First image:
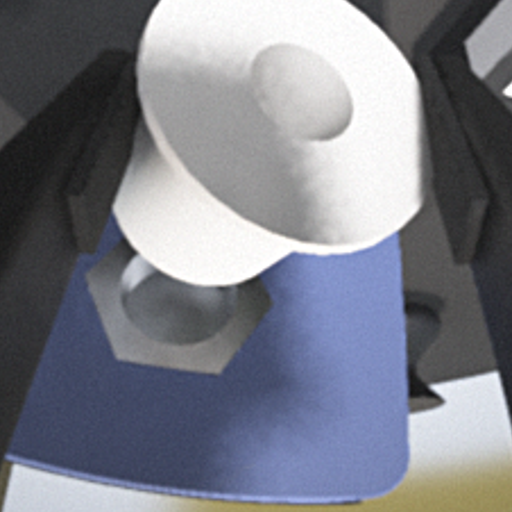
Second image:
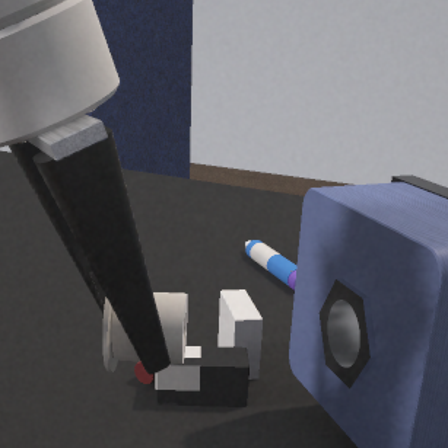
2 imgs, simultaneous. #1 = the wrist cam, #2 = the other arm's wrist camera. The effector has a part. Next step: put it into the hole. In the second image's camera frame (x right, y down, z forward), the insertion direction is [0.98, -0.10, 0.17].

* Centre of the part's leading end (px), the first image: (202, 195)
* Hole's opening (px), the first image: (178, 292)
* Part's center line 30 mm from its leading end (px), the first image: (298, 96)
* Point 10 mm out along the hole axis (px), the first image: (179, 279)
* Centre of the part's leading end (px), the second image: (185, 328)
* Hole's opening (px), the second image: (343, 333)
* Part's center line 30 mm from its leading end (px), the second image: (114, 325)
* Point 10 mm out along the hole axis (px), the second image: (321, 335)
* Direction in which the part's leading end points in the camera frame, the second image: [0.99, 0.06, -0.12]
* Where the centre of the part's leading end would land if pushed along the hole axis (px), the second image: (342, 313)
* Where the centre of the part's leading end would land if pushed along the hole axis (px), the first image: (185, 323)

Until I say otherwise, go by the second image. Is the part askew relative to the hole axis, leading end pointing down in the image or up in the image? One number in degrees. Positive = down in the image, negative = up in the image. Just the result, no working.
+9

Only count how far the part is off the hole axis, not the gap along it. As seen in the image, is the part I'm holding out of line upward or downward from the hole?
upward

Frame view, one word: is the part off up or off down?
up

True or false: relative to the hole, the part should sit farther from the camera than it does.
True

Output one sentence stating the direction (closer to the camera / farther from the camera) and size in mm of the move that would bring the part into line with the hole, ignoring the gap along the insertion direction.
Move it 1.1 mm farther from the camera.

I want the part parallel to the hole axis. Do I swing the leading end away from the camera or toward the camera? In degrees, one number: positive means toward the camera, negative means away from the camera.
-17

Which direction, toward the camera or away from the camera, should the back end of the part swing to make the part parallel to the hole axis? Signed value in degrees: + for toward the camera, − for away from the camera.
+17

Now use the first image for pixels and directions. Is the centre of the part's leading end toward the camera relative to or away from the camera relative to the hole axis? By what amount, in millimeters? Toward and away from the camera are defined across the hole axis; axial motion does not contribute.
Toward, 8.5 mm

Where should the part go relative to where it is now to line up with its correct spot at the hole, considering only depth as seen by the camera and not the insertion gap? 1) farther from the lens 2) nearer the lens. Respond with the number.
1
